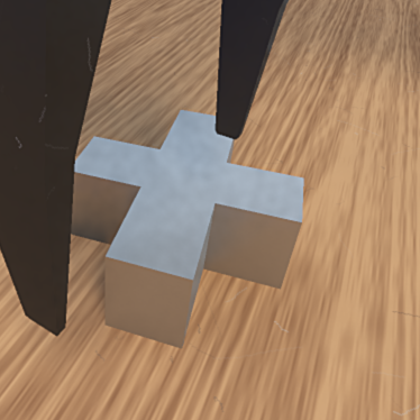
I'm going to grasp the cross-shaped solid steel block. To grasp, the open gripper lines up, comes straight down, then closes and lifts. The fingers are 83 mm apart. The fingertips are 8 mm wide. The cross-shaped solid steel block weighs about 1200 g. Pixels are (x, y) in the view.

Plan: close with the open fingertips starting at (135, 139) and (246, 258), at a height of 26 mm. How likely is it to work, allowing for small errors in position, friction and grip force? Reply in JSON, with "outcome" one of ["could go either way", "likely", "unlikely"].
{"outcome": "likely"}
